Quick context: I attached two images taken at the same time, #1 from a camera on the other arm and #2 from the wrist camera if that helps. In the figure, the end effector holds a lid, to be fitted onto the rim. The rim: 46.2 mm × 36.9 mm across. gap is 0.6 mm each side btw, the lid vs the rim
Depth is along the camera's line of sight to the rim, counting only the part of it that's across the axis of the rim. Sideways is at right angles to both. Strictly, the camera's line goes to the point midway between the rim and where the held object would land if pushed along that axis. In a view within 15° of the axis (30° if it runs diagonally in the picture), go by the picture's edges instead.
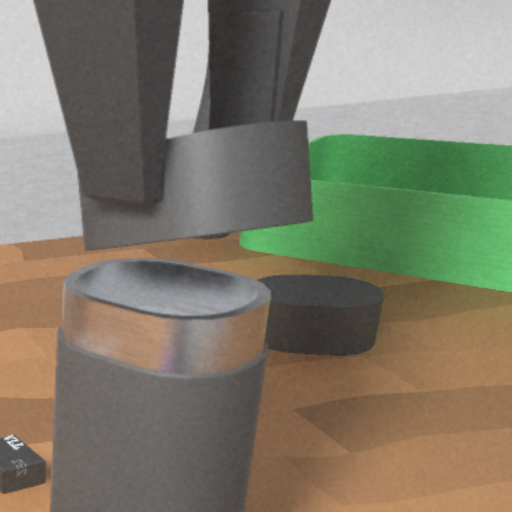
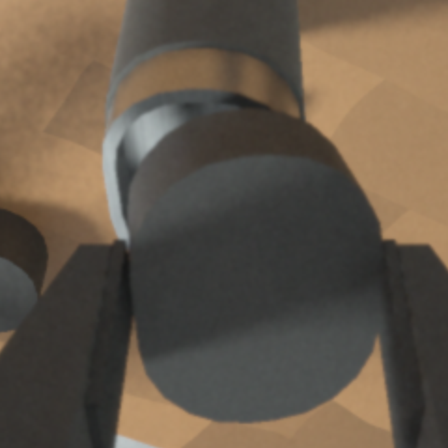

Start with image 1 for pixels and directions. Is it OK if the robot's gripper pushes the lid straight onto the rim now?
No. Swing the lid's tail end 10 degrees right and 16 degrees towards the camera, pivoting on its leading end. Shift the lid 6 mm left and 5 mm towards the camera. Then slide it straight on.
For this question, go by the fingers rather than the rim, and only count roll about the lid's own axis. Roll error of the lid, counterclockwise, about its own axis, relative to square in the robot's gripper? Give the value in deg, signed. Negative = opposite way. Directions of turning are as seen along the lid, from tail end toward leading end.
1
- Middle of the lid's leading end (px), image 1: (193, 236)
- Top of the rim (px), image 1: (163, 286)
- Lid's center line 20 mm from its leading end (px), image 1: (186, 150)
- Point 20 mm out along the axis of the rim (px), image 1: (170, 202)
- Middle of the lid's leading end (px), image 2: (242, 239)
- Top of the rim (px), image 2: (204, 192)
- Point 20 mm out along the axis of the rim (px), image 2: (199, 268)
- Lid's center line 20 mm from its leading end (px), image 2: (258, 295)
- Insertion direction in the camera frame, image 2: [0.00, -0.71, 0.70]
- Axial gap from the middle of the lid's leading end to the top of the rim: 11 mm
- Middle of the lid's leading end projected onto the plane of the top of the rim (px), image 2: (242, 200)
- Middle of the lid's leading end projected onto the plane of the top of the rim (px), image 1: (189, 280)
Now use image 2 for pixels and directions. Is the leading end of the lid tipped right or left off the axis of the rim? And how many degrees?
Left, 7 degrees
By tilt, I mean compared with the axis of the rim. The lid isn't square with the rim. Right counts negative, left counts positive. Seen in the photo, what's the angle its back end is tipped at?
-7°
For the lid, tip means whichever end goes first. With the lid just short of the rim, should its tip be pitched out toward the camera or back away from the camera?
Out toward the camera
